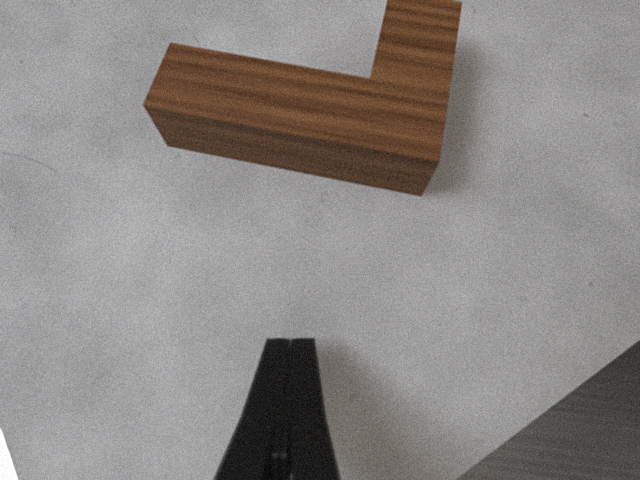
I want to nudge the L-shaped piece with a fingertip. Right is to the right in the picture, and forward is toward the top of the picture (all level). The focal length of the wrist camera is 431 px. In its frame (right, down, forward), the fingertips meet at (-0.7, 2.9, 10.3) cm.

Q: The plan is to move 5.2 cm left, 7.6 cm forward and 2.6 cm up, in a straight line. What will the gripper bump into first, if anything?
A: Nothing
